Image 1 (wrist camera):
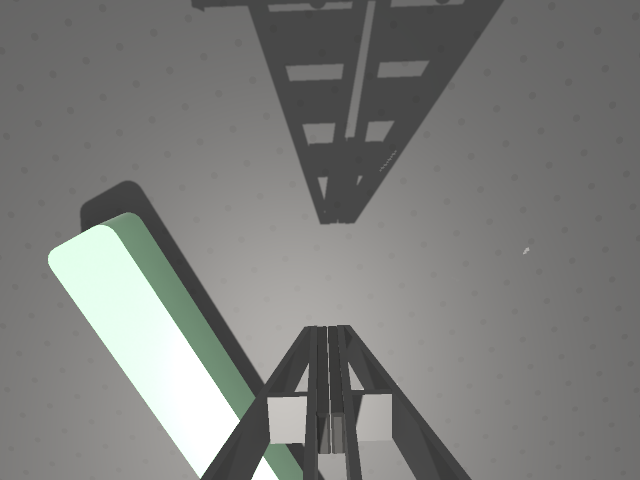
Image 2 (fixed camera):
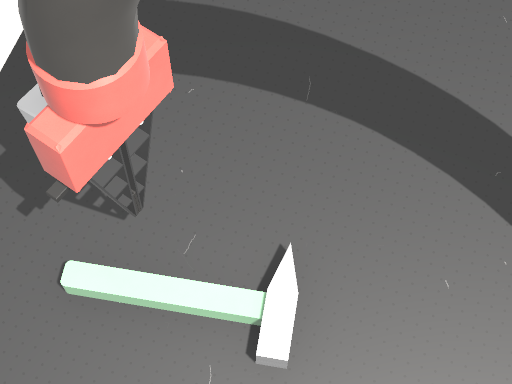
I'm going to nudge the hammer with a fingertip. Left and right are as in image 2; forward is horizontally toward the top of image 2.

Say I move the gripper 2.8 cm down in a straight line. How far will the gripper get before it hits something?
All the way
